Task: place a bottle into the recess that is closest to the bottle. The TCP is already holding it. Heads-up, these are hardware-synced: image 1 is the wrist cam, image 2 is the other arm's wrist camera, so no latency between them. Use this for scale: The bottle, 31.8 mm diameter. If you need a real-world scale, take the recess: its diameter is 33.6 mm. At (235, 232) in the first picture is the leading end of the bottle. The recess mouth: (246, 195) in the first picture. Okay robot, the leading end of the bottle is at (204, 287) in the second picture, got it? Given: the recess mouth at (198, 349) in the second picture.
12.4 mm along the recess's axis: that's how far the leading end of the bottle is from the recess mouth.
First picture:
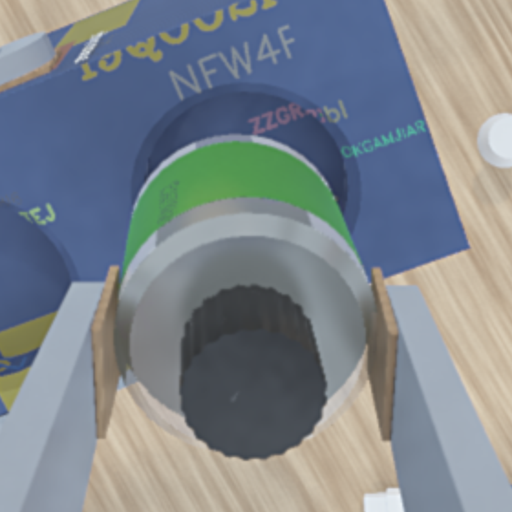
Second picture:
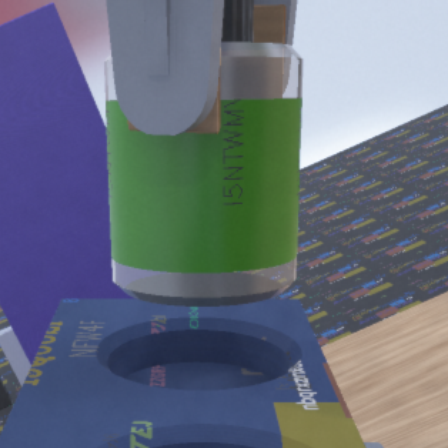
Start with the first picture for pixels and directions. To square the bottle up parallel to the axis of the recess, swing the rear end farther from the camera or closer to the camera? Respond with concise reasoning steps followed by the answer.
If it were straight, the bottle would be seen about 22° from end-on
It's seen about 20° from end-on
Its rear end leans 22 - 20 = 2° closer to the camera, so its leading end points farther from the camera
Final answer: Farther
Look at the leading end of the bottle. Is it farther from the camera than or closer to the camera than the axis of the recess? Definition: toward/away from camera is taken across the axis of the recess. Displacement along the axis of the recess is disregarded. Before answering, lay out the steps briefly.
The first picture: leading end at (235, 232), recess at (246, 195)
The second picture: leading end at (204, 287), recess at (198, 349)
Let g be the gap along the axis, d the offset away from the first picture's camera, and s the offset to the right in the first picture
s ≈ -1.6 mm
In the first picture it looks 5.6 mm out along the axis: 0.34 g + 0.94 d + 0.01 s = 5.6
In the second picture it looks 10.9 mm out along the axis: 0.94 g - 0.13 d + 0.33 s = 10.9
Solving: g = 12.4 mm, d = 1.5 mm
Final answer: Farther
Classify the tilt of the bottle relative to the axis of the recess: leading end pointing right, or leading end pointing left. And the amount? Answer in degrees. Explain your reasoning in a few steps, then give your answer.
Leading end at (235, 232)
50 mm back along its center line: (253, 391)
If it were straight, that would be at (229, 406)
The difference has a component of 23.3 px right
At about 9.25 px/mm, that's 23.3 / 9.25 = 2.5 mm
Its rear end leans asin(2.5 / 50) = 3° that way, so its leading end points left
Final answer: Left, 3 degrees
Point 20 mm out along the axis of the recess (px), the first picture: (245, 242)
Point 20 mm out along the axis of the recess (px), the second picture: (199, 241)
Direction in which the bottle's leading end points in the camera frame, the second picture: [0.01, 0.94, 0.33]
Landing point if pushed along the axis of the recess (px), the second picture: (203, 353)
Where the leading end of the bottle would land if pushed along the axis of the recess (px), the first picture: (236, 203)
